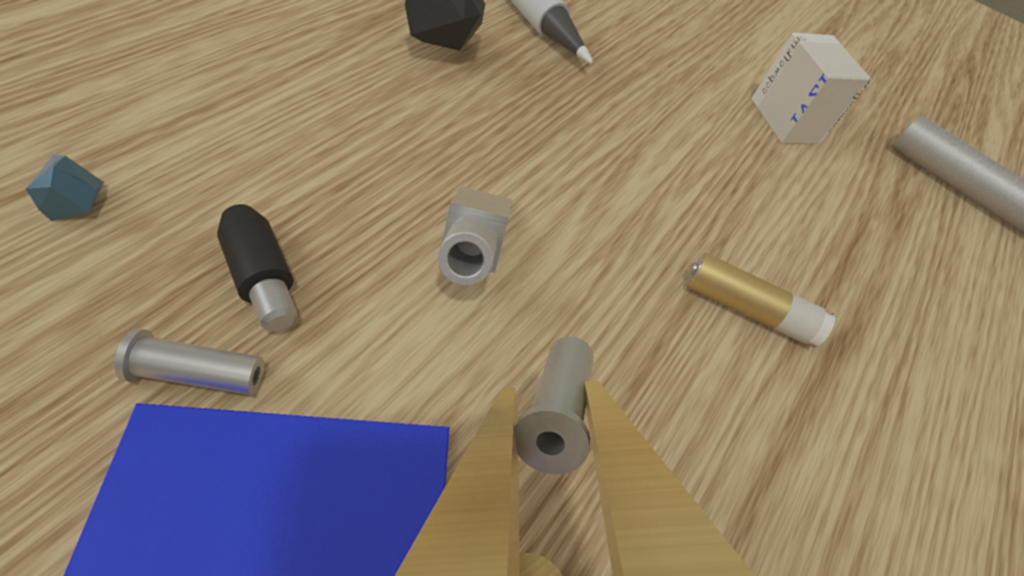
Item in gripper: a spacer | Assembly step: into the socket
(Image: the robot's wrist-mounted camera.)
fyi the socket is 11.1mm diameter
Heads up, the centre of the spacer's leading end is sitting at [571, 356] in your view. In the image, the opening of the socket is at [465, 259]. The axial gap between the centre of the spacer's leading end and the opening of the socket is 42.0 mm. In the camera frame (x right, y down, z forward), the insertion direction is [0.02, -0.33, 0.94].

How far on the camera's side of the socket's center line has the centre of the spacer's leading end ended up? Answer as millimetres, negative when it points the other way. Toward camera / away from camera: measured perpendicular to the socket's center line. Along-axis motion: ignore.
-10
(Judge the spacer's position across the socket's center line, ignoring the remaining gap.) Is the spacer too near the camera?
No
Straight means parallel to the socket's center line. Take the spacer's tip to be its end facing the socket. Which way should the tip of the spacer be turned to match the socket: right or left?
Left
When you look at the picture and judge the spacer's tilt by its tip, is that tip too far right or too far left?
The tip is too far right.
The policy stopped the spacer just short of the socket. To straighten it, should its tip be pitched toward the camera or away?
Its tip should be pitched away from the camera.
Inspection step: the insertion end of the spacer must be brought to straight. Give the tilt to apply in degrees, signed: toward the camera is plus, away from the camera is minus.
-5°
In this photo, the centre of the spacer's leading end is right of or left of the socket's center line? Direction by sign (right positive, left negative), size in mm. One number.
30
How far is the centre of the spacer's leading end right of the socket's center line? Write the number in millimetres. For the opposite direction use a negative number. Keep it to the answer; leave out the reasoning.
30
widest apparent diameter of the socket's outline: 37 px
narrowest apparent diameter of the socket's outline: 35 px
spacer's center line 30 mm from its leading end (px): [552, 433]
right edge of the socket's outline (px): [483, 260]
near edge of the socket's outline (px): [465, 241]
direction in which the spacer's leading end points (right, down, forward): [0.21, -0.38, 0.90]
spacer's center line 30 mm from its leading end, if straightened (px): [583, 426]
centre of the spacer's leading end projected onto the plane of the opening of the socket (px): [561, 296]
